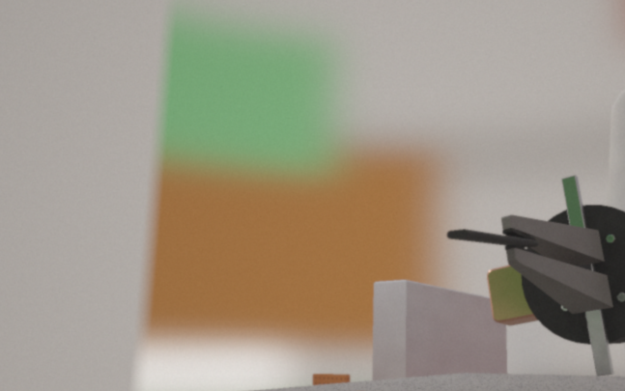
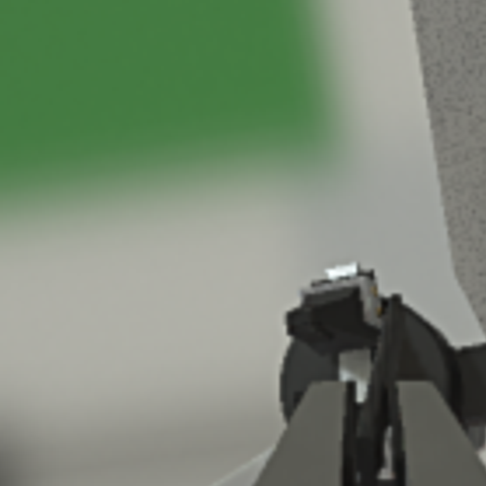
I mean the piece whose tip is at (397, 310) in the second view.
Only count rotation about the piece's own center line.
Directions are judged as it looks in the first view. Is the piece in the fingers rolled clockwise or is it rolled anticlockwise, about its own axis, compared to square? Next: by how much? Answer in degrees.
Clockwise, 7°
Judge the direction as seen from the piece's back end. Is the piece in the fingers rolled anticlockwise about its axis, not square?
Yes
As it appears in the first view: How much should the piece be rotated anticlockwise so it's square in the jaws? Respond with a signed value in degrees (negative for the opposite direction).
7
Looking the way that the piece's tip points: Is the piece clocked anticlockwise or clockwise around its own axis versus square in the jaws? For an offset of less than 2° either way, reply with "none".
Anticlockwise
